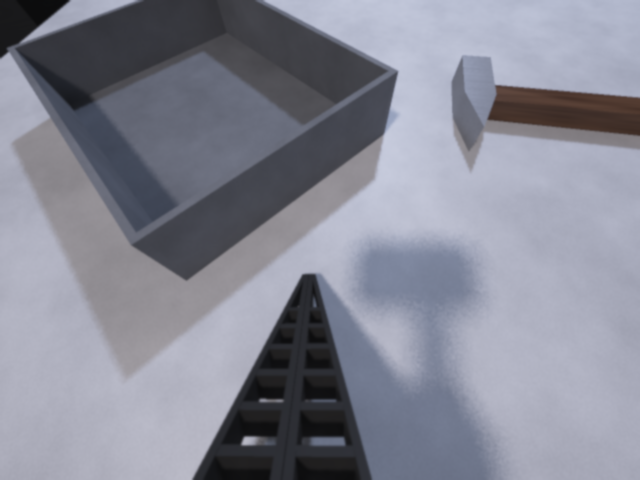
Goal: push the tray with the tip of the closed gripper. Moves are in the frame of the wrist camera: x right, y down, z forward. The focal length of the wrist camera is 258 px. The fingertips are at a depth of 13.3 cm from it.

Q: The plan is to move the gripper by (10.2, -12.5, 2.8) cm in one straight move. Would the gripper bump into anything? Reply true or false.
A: false
